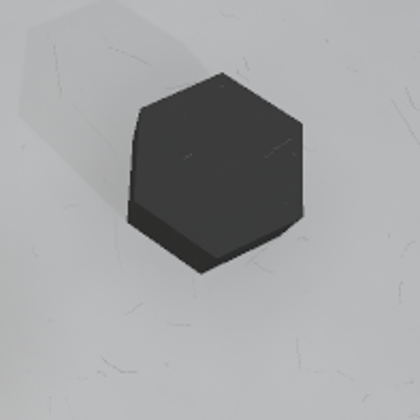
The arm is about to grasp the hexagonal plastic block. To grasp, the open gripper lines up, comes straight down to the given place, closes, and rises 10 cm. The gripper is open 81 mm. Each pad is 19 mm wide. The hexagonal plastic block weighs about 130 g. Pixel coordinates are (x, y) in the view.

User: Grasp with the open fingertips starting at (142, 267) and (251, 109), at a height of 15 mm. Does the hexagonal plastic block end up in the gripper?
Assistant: Yes.
